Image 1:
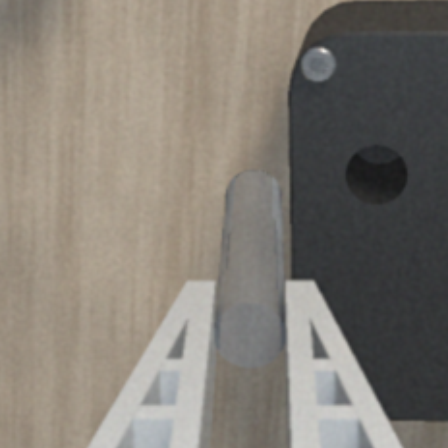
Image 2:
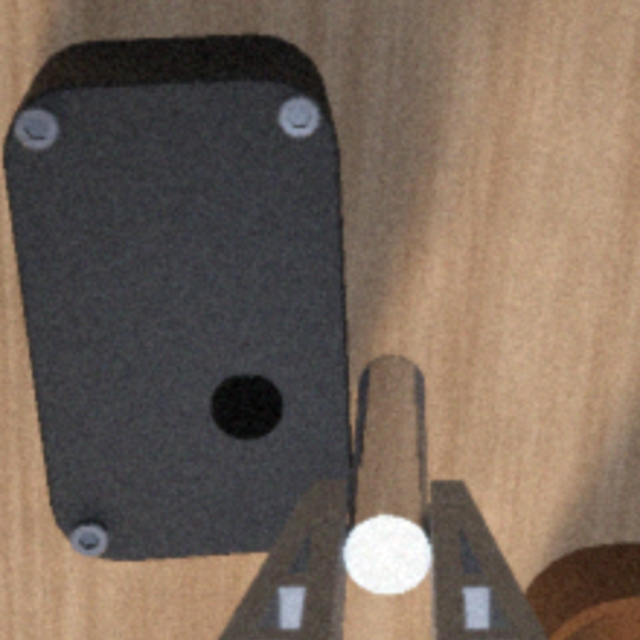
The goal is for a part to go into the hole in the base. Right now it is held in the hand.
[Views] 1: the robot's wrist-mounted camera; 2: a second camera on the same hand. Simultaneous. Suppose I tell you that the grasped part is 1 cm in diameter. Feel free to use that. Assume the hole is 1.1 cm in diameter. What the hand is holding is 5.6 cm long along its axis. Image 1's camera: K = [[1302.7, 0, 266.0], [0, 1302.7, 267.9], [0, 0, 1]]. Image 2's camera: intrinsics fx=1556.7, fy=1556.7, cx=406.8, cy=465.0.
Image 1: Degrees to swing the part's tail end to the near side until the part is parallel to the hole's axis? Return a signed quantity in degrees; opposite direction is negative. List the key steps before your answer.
Tip at (253, 194)
50 mm back along its center line: (250, 316)
If it were straight, that would be at (214, 304)
The difference has a component of 5.4 px to the far side
At about 6.4 px/mm, that's 5.4 / 6.4 = 0.8 mm
Its tail end leans asin(0.8 / 50) = 1° that way, so its tip points to the near side
Final answer: +1
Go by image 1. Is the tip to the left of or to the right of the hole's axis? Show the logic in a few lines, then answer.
Tip at (253, 194), hole at (376, 175)
Gap along the axis ≈ 2.2 mm
Pushed straight in, it lands at (255, 190)
Its miss has a component of 115.4 px left
Scale that way ≈ 5.62 px/mm
Offset = 115.4 / 5.62 = 20.5 mm
Final answer: Left
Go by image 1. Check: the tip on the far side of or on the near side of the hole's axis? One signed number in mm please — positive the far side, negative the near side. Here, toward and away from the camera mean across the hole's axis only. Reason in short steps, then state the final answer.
Image 1: tip at (253, 194), hole at (376, 175)
Image 2: tip at (391, 384), hole at (247, 406)
Let g be the gap along the axis, d the offset away from image 1's camera, and s the offset to the right in image 1
s ≈ -20.5 mm
In image 1 it looks 5.0 mm out along the axis: 0.3 g + 0.94 d + 0.14 s = 5.0
In image 2 it looks -2.9 mm out along the axis: 0.4 g - 0.9 d - 0.15 s = -2.9
Solving: g = 2.3 mm, d = 7.6 mm
Final answer: +7.6
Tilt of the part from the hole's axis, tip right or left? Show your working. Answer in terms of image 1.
Tip at (253, 194)
50 mm back along its center line: (250, 316)
If it were straight, that would be at (214, 304)
The difference has a component of 37.4 px right
At about 7.02 px/mm, that's 37.4 / 7.02 = 5.3 mm
Its tail end leans asin(5.3 / 50) = 6° that way, so its tip points left
Final answer: Left
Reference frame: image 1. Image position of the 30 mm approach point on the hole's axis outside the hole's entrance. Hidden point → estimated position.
(372, 232)
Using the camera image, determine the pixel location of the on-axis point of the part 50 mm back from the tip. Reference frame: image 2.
(388, 532)
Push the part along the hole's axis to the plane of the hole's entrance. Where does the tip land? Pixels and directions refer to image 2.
(390, 379)
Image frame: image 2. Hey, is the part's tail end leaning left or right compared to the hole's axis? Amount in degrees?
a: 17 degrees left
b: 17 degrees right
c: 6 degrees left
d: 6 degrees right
c
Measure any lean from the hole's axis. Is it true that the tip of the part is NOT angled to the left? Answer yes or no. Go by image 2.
yes
